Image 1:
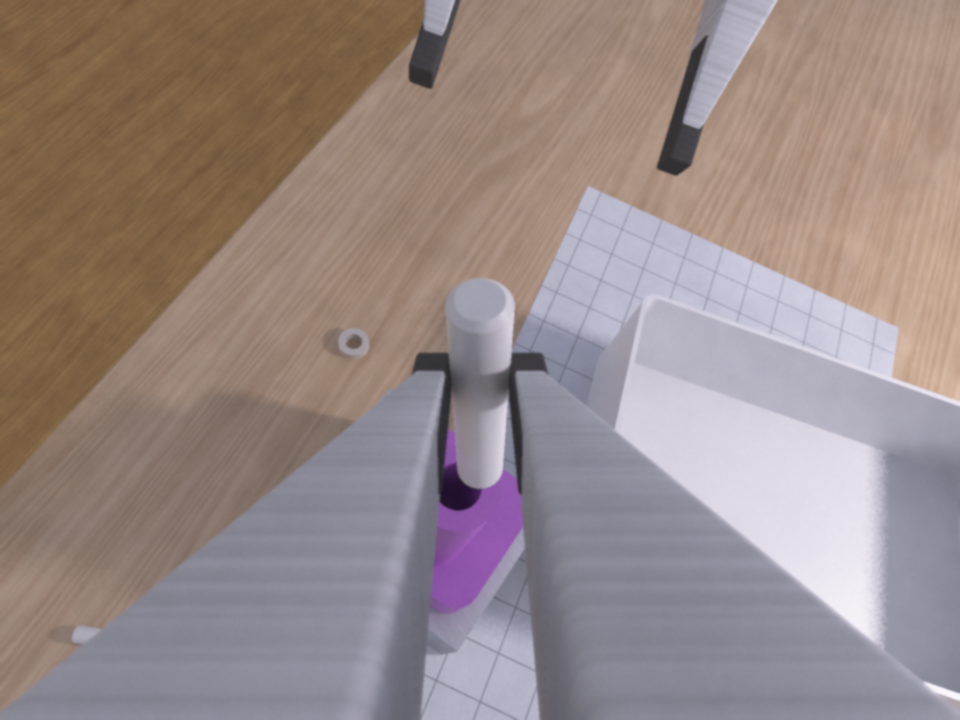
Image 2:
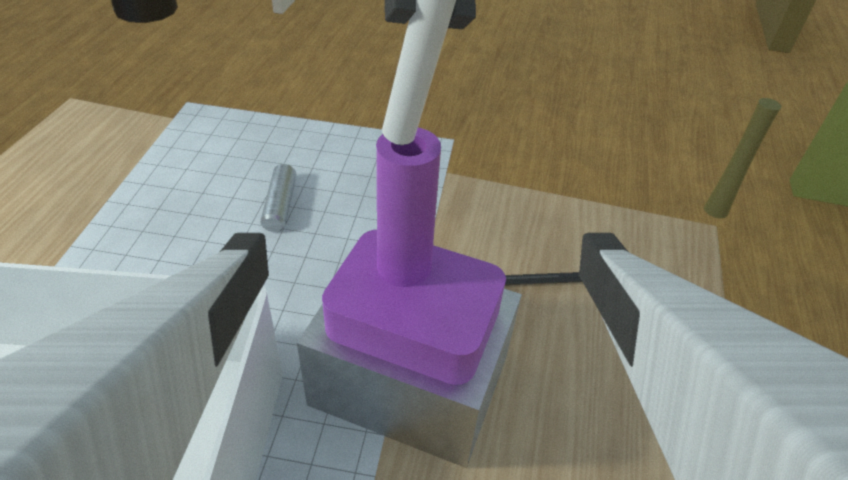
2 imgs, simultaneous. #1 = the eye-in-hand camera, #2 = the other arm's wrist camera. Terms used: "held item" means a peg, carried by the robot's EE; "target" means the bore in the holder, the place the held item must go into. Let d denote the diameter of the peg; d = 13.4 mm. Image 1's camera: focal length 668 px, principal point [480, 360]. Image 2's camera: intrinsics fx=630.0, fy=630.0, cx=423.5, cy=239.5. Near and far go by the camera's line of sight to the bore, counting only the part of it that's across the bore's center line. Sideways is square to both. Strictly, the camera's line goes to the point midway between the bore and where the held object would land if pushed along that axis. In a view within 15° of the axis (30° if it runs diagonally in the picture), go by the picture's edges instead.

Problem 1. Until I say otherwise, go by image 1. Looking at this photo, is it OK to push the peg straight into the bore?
No. Swing the peg's upper end 12 degrees right, pivoting on its tip. Move the peg 3.1 mm left and 5.7 mm to the near side. Then slide it straight in.
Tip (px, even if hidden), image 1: [480, 469]
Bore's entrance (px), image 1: [457, 486]
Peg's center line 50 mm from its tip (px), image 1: [480, 386]
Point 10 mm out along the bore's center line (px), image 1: [462, 477]
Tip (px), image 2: [397, 135]
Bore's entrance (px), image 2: [408, 145]
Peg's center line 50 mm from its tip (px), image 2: [427, 26]
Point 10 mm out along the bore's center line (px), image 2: [409, 125]
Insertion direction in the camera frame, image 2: [-0.05, 0.71, 0.71]
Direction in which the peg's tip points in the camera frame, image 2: [-0.24, 0.63, 0.74]
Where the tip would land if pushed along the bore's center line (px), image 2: [397, 151]
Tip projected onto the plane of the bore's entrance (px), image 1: [475, 476]
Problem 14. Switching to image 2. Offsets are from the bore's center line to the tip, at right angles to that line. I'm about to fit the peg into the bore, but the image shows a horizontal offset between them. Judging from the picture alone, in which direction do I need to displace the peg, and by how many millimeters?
Right, 4.6 mm.
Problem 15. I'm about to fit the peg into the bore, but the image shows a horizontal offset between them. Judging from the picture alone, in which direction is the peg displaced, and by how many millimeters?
Left, 4.6 mm.
